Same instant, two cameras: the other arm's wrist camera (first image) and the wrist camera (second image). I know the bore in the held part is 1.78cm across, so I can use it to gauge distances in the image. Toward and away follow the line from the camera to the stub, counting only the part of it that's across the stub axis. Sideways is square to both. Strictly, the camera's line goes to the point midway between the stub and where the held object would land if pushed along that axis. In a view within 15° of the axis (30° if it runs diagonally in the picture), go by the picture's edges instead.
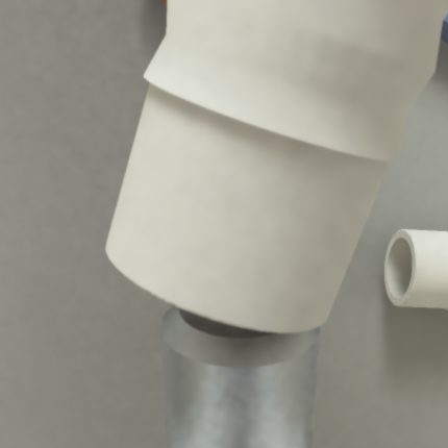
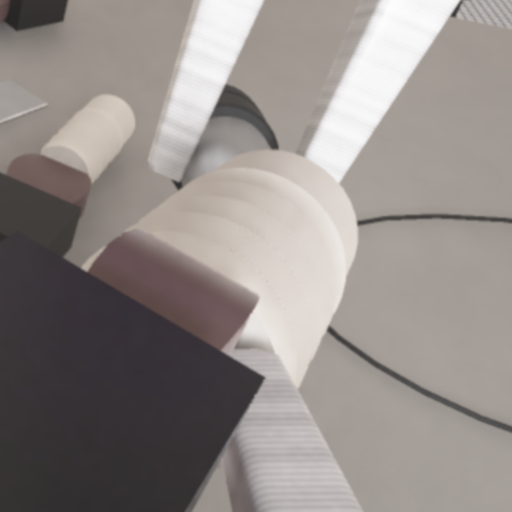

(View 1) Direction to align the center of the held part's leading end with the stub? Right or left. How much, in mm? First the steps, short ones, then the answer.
Leading end at (217, 278), stub at (239, 306)
Gap along the axis ≈ 4.0 mm
Pushed straight on, it lands at (217, 314)
Its miss has a component of 22.0 px left
Scale that way ≈ 9.9 px/mm
Offset = 22.0 / 9.9 = 2.2 mm
=> Right, 2.2 mm
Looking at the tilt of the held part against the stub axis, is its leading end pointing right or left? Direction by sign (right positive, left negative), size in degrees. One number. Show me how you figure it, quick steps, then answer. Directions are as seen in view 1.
Leading end at (217, 278)
20 mm back along its center line: (285, 74)
If it were straight, that would be at (215, 67)
The difference has a component of 71.1 px right
At about 11.57 px/mm, that's 71.1 / 11.57 = 6.1 mm
Its tail end leans asin(6.1 / 20) = 18° that way, so its leading end points left
=> -18
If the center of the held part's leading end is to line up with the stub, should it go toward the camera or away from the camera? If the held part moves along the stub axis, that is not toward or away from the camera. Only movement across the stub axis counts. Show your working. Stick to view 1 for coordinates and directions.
View 1: leading end at (217, 278), stub at (239, 306)
View 2: leading end at (272, 228), stub at (249, 223)
Let g be the gap along the axis, d the offset away from view 1's camera, and s the offset to the right in view 1
s ≈ -2.2 mm
In view 1 it looks 2.7 mm out along the axis: 0.88 g + 0.48 d + 0.01 s = 2.7
In view 2 it looks 2.6 mm across the axis (right is positive): -0.73 d - 0.68 s = 2.6
Solving: g = 3.9 mm, d = -1.5 mm
=> Away
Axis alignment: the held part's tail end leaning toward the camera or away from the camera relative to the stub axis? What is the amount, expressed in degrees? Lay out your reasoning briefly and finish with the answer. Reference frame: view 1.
If it were straight, the held part would be seen about 64° from end-on
It's seen about 72° from end-on
Its tail end leans 72 - 64 = 8° away from the camera, so its leading end points toward the camera
=> Away, 8 degrees
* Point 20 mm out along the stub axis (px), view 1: (241, 109)
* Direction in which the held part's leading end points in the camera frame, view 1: [-0.29, 0.89, 0.34]
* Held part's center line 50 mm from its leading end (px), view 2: (163, 360)
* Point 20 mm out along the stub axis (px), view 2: (268, 269)
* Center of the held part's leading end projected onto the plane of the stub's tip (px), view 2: (268, 220)
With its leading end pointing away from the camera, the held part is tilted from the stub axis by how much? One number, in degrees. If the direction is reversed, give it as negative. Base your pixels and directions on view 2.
9
